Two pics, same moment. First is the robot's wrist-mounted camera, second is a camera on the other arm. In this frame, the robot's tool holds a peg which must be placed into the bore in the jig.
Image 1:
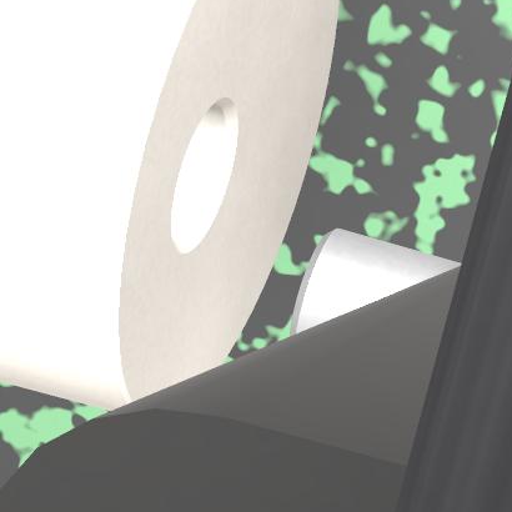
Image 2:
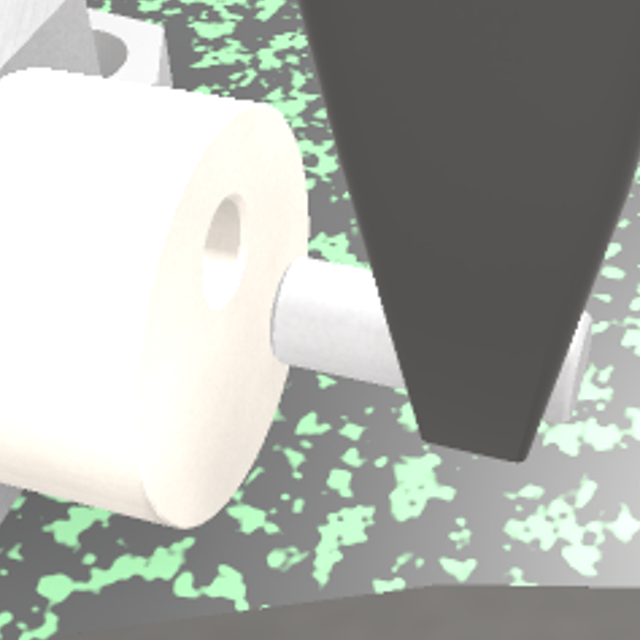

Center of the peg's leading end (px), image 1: (311, 291)
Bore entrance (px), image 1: (206, 175)
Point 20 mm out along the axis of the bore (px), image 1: (393, 229)
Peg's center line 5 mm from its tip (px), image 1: (356, 304)
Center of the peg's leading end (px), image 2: (287, 309)
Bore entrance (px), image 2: (226, 251)
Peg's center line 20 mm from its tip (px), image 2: (428, 338)
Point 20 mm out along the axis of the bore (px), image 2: (358, 277)
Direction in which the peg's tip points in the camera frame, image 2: [-0.94, -0.22, 0.26]
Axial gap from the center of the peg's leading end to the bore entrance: 13.0 mm
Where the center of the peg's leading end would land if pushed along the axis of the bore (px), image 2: (200, 291)
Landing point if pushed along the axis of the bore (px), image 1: (190, 257)

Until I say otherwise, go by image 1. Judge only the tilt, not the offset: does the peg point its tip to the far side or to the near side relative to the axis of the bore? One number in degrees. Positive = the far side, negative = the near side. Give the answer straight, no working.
0.0

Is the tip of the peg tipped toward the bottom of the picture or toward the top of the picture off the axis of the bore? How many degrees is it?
0.0°

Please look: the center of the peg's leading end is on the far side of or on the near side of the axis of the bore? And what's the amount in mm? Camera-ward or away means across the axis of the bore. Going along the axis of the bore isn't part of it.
3.4 mm to the far side

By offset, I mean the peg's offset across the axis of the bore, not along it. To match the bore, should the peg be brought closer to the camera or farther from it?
Closer

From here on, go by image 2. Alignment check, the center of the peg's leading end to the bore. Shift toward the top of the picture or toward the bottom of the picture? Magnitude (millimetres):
6.2 mm up

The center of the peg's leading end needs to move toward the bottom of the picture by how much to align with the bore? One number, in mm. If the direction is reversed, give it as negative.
-6.2
